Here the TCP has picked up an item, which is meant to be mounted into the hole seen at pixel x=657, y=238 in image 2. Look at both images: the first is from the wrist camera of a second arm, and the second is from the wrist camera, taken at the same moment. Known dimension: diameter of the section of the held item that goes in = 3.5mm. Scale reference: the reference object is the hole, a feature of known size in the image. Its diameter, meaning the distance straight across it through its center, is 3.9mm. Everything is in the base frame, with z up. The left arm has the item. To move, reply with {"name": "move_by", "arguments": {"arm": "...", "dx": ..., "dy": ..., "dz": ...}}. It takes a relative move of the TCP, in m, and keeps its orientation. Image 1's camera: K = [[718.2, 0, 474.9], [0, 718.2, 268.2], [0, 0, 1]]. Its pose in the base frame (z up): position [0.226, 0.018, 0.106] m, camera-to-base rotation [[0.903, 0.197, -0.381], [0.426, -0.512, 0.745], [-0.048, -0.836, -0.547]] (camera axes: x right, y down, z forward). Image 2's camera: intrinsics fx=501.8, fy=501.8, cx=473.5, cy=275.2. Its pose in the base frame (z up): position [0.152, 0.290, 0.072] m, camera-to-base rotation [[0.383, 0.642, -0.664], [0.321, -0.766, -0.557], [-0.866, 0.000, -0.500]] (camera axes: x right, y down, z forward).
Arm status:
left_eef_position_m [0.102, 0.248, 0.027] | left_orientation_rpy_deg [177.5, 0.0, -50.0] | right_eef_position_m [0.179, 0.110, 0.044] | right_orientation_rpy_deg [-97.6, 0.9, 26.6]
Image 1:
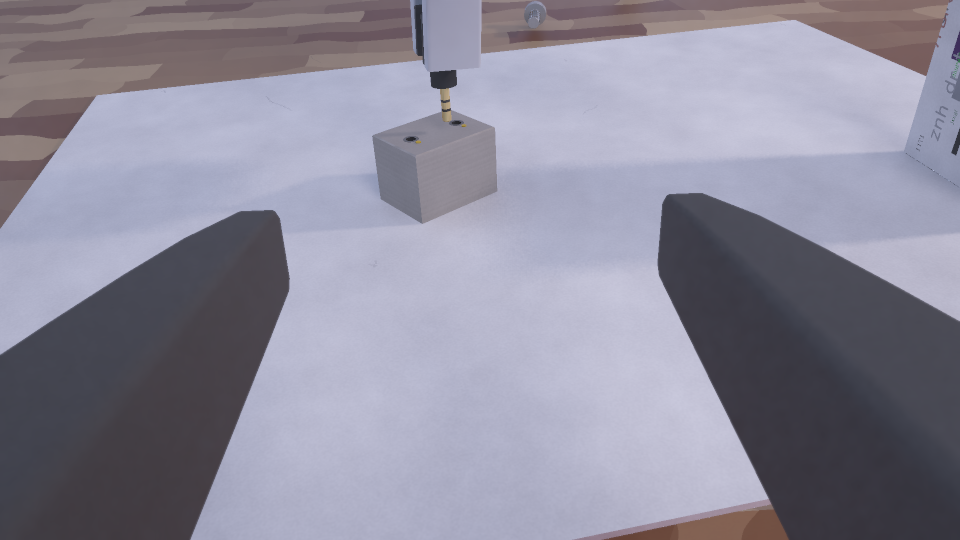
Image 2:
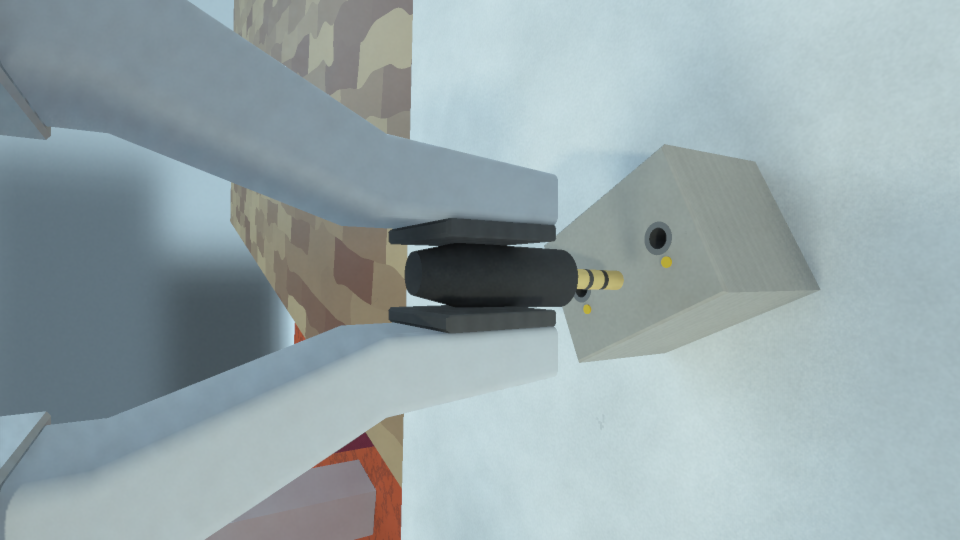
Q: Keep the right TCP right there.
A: {"name": "move_by", "arguments": {"arm": "right", "dx": 0.000, "dy": 0.000, "dz": 0.000}}
